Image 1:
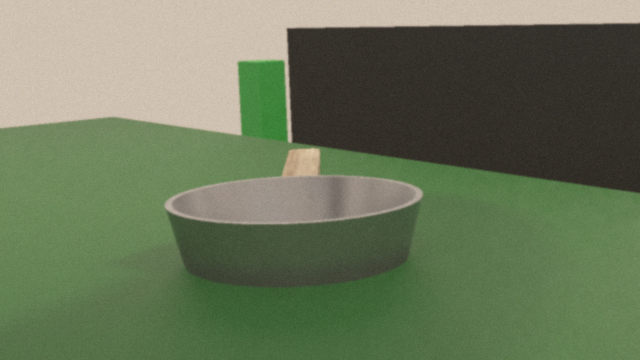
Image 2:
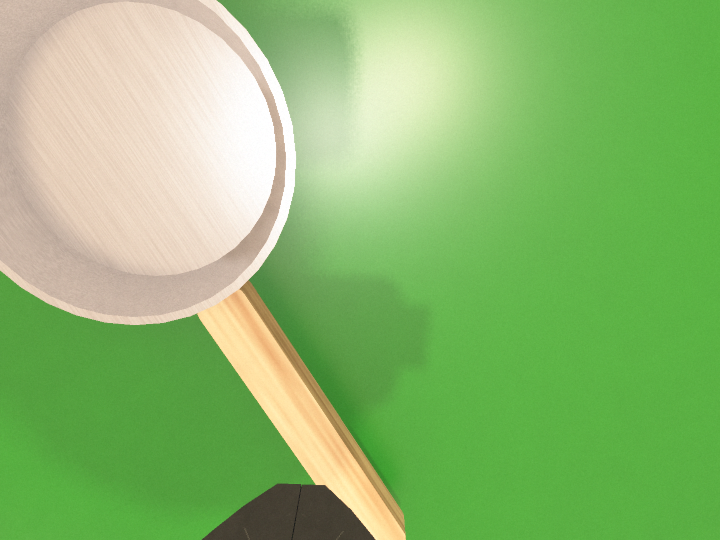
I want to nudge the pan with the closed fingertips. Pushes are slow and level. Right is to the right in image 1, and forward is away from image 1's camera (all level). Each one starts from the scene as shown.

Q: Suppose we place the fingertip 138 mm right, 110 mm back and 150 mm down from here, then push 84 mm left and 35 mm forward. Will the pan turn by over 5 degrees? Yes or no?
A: No

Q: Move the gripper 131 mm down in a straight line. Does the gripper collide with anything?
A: No
